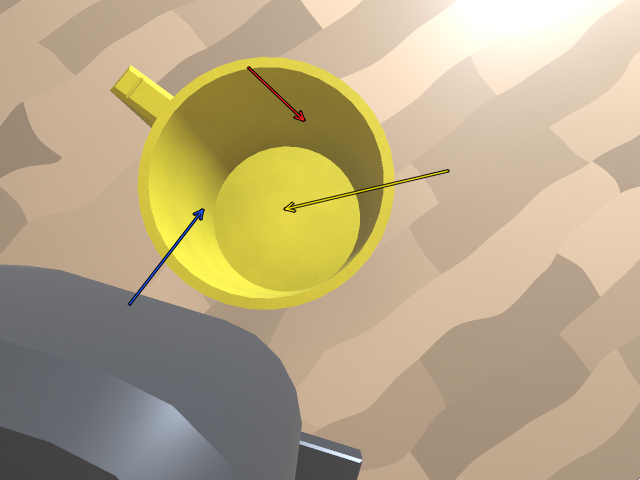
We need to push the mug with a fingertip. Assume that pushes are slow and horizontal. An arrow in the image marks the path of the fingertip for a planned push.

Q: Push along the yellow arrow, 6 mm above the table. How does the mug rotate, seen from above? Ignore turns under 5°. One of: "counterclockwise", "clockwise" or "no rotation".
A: no rotation

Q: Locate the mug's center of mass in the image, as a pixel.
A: (270, 198)
